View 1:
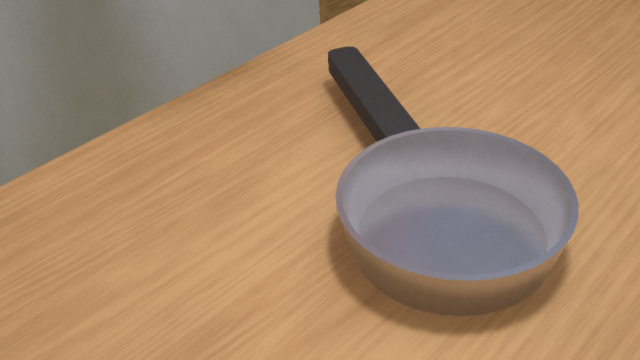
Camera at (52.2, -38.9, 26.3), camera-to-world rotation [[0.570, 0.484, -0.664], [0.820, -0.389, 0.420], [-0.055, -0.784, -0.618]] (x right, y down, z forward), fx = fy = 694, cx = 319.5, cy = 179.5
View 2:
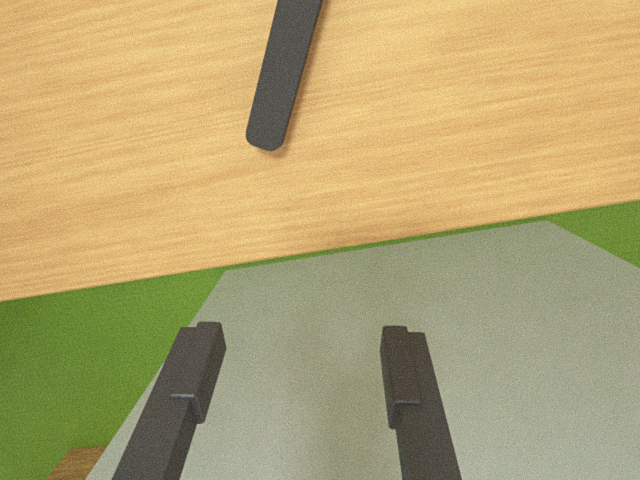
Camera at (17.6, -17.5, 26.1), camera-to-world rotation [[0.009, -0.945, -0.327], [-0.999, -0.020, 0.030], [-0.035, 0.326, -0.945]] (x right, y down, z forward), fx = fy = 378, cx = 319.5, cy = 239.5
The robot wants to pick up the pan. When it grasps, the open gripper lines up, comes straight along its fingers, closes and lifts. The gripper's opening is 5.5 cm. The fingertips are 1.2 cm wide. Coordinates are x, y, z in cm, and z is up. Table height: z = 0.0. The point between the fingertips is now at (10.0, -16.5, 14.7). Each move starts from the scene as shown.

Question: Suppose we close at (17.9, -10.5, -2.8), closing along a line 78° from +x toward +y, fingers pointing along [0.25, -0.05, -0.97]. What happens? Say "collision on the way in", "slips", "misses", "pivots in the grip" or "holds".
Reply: collision on the way in

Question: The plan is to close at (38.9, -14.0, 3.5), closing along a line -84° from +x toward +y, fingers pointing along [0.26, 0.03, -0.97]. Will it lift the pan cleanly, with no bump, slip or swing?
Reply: No.
